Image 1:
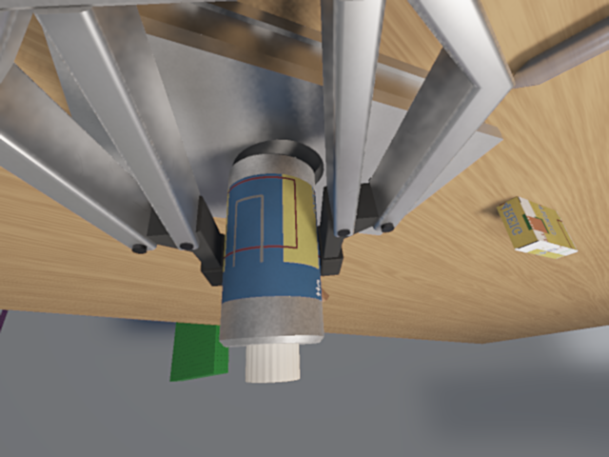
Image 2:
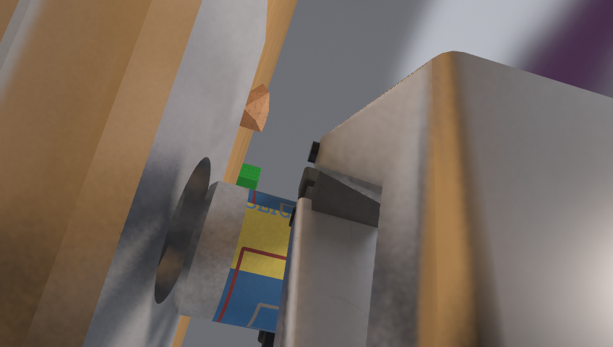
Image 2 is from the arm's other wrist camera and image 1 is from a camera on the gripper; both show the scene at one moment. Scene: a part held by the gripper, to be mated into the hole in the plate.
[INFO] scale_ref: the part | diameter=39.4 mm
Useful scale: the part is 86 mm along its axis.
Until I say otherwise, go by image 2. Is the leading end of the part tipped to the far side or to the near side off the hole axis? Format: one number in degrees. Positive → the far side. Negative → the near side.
-6
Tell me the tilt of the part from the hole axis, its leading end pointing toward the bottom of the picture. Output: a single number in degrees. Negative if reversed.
1
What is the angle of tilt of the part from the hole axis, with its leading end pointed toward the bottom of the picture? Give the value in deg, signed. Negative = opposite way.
1
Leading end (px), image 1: (272, 175)
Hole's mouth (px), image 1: (278, 172)
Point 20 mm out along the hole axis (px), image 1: (280, 207)
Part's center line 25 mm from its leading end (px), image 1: (272, 224)
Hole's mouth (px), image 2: (186, 227)
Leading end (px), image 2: (193, 242)
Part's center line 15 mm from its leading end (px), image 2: (242, 253)
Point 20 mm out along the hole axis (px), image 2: (251, 243)
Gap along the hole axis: 3 mm
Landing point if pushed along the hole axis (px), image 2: (182, 239)
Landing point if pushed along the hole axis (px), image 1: (272, 169)
